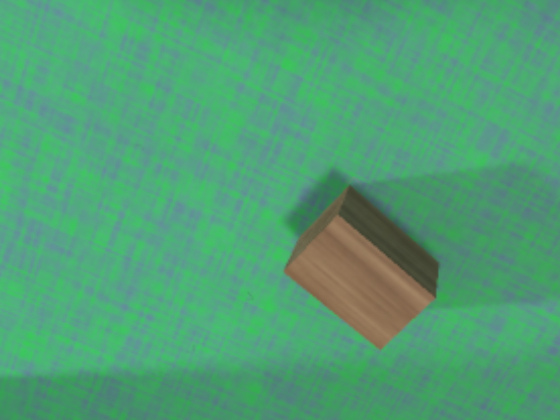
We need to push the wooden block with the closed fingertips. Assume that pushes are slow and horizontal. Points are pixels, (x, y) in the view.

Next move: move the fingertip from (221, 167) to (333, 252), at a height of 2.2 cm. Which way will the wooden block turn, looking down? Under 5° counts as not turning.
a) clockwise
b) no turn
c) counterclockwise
b
